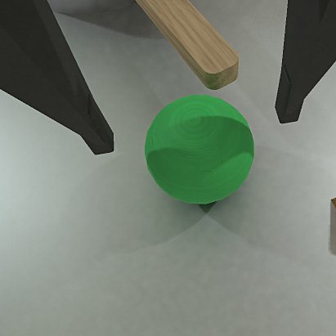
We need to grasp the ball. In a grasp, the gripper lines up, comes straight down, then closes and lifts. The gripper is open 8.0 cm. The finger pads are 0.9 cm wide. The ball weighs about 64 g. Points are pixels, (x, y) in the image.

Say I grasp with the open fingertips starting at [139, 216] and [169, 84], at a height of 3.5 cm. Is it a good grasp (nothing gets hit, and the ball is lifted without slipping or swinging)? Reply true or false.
false
